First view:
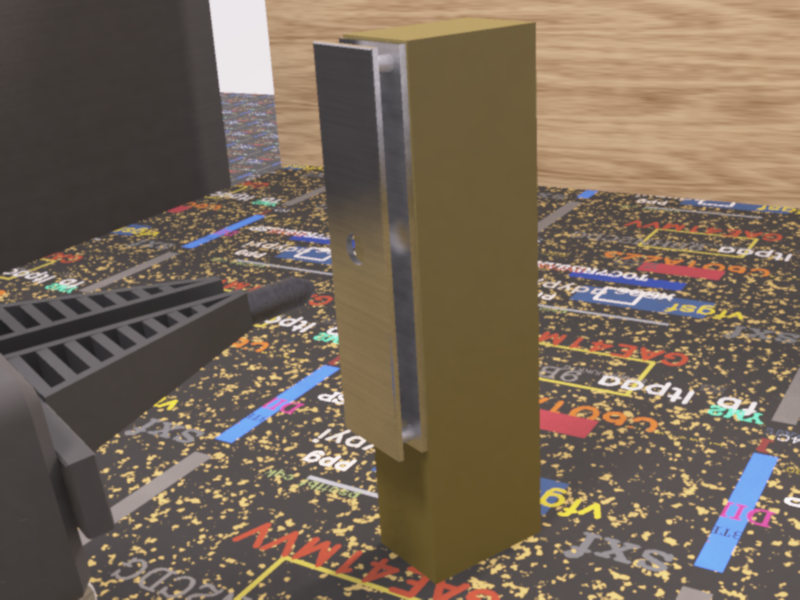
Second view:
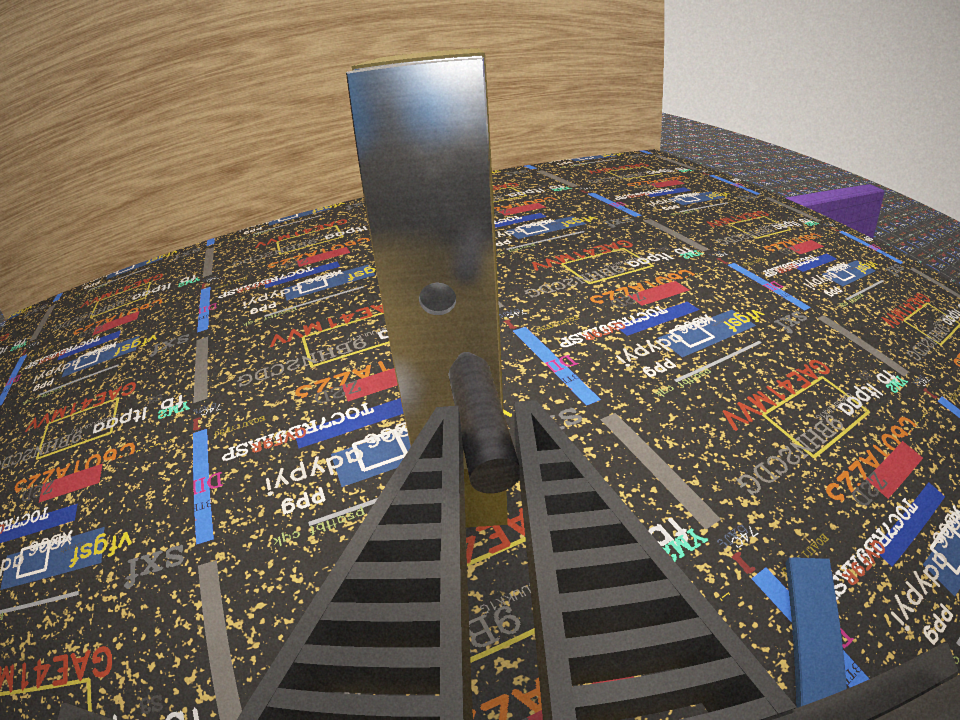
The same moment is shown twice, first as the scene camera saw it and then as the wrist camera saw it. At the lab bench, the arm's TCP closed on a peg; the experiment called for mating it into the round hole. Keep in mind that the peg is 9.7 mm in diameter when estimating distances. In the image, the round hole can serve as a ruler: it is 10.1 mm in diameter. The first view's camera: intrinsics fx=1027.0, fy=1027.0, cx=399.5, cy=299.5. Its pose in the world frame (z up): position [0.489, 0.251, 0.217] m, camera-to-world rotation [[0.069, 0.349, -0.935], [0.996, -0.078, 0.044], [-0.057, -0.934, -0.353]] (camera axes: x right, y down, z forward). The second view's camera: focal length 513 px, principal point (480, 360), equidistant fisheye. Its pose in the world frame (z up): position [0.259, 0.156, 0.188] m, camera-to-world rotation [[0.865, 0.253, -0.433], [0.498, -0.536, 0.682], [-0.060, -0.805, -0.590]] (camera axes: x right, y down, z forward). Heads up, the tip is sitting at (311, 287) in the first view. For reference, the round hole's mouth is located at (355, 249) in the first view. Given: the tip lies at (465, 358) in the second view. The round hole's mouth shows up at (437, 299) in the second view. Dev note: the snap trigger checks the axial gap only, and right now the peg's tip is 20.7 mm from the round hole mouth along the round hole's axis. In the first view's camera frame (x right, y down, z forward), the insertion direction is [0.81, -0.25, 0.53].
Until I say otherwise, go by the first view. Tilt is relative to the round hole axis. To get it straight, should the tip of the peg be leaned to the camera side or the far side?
Lean it 7° to the camera side.

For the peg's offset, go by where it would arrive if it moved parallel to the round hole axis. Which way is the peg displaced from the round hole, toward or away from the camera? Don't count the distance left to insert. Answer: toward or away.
toward

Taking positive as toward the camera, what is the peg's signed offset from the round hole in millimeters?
+4.5 mm

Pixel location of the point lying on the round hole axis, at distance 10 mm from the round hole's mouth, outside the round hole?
(328, 256)

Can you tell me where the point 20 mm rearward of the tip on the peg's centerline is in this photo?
(256, 306)

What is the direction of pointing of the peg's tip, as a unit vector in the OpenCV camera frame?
[0.72, -0.28, 0.63]

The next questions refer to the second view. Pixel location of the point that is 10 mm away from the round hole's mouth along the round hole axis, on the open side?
(436, 318)

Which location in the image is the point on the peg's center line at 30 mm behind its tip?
(487, 445)

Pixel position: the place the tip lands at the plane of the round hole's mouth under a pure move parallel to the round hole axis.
(464, 314)

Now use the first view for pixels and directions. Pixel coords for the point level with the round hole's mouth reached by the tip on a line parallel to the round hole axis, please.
(369, 270)
